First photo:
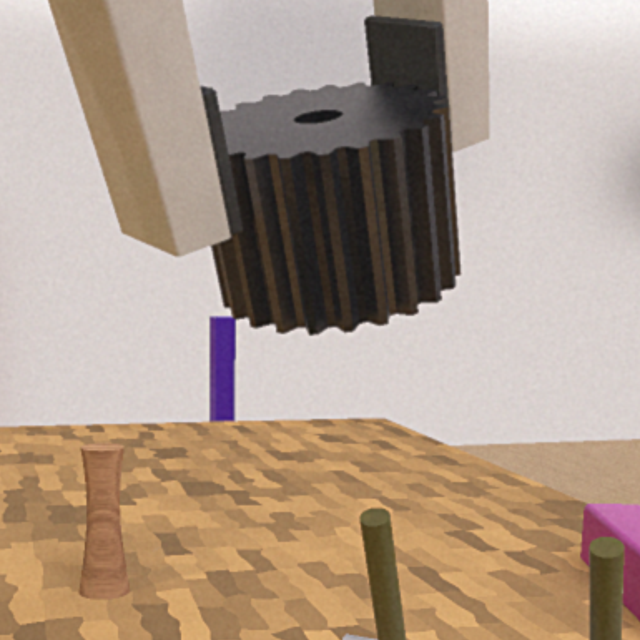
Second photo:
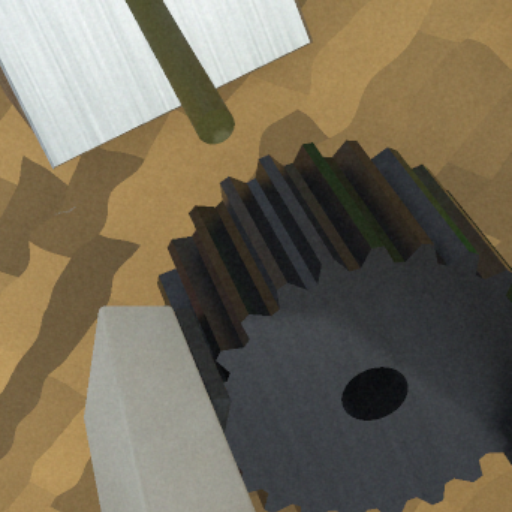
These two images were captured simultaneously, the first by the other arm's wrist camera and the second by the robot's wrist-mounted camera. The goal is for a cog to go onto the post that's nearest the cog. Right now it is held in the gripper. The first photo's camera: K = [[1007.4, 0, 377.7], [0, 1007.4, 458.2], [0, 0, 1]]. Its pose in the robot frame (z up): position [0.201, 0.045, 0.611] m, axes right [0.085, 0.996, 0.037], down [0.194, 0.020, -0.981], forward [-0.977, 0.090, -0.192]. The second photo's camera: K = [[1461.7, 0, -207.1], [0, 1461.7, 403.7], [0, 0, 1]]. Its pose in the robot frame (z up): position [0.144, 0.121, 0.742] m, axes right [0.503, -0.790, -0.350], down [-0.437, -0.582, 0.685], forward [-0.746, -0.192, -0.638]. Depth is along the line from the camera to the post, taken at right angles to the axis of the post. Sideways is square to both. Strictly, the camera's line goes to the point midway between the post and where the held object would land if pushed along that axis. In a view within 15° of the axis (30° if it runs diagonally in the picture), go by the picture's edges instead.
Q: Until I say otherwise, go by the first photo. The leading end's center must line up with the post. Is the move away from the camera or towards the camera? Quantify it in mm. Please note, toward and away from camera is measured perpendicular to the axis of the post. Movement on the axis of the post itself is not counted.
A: 0.6 mm away
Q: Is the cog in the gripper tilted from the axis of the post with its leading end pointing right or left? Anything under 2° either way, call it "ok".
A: ok
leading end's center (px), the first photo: [341, 280]
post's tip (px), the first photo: [374, 516]
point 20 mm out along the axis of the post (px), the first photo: [360, 412]
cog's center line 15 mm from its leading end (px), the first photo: [326, 175]
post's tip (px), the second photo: [215, 127]
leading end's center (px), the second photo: [308, 279]
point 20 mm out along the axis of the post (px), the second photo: [253, 193]
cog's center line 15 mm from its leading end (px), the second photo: [350, 352]
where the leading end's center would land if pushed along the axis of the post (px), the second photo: [219, 124]
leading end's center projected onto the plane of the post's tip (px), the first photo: [374, 518]
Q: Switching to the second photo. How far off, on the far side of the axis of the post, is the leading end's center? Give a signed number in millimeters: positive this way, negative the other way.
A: -0.1
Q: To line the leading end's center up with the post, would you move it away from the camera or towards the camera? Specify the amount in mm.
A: 0.1 mm away
